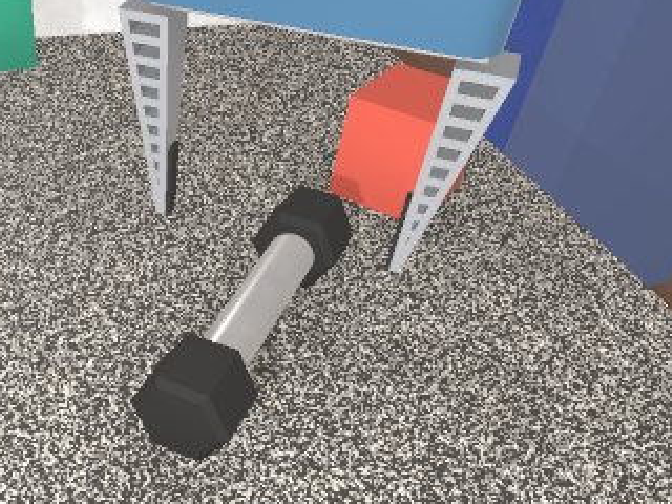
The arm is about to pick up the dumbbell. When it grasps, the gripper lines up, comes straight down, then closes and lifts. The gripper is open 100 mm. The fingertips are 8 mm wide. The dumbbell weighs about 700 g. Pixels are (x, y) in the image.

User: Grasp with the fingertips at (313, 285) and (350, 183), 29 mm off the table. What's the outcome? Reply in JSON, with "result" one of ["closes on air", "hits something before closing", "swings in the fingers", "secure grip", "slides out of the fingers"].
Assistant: {"result": "slides out of the fingers"}
